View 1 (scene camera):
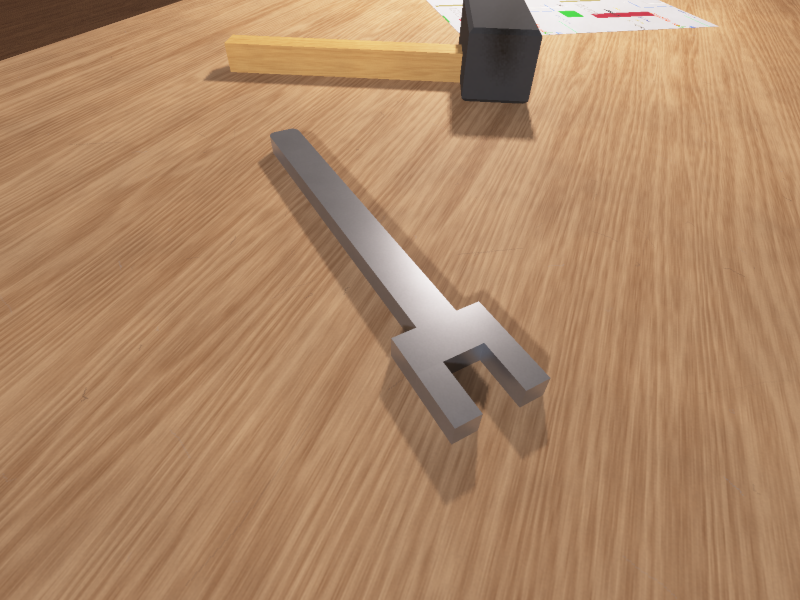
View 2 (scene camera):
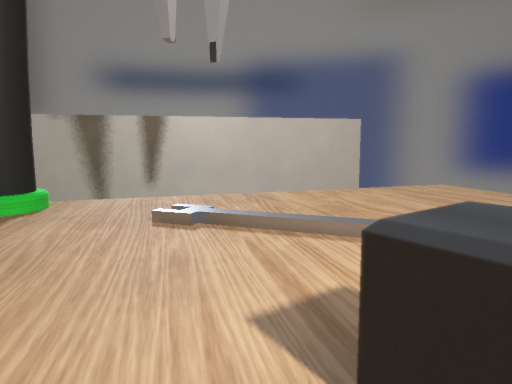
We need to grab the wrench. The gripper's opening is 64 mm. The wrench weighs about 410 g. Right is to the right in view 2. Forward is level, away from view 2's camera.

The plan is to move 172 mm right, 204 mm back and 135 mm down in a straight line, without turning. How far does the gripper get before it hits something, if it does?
About 226 mm
